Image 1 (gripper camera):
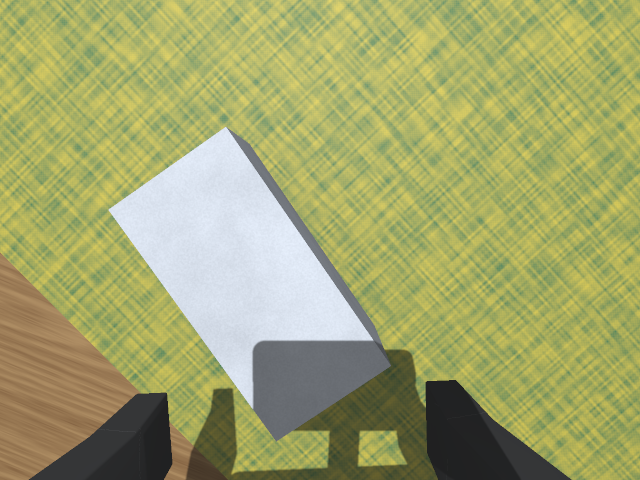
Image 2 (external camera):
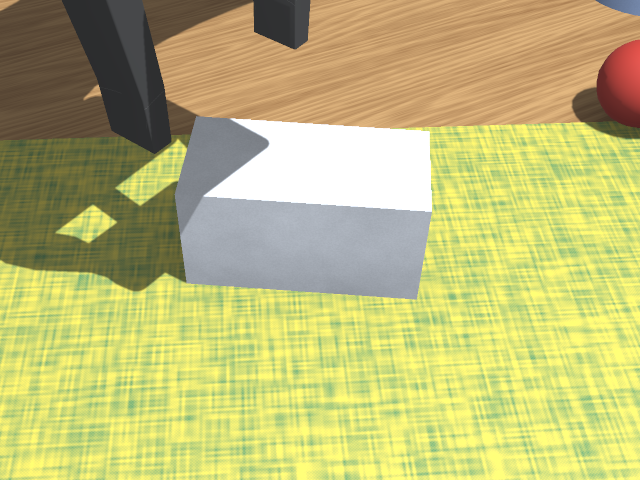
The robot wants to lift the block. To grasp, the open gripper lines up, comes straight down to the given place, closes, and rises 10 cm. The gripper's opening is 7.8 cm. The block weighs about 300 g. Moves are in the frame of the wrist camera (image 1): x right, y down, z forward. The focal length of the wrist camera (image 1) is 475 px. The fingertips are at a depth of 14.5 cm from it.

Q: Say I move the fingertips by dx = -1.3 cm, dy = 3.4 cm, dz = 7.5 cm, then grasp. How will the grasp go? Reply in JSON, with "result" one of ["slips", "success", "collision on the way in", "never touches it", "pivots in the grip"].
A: {"result": "never touches it"}
